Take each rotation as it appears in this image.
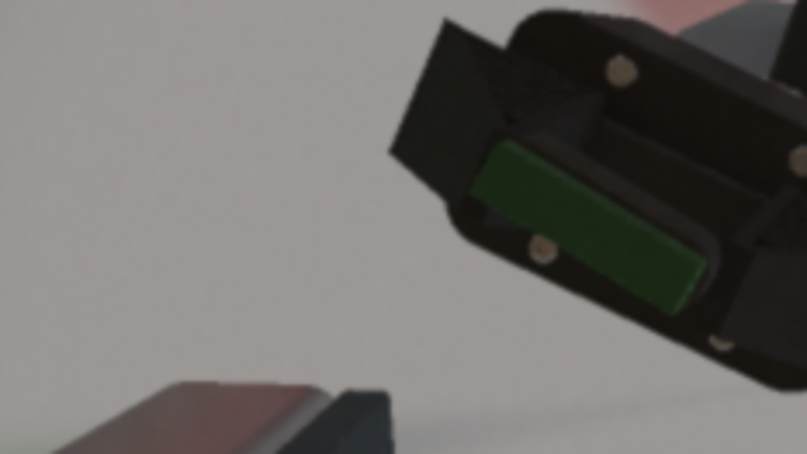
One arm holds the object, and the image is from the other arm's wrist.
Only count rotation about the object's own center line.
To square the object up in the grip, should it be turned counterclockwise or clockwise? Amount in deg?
counterclockwise, 5.8°

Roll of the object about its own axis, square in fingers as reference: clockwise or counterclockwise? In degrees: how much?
clockwise, 5.8°
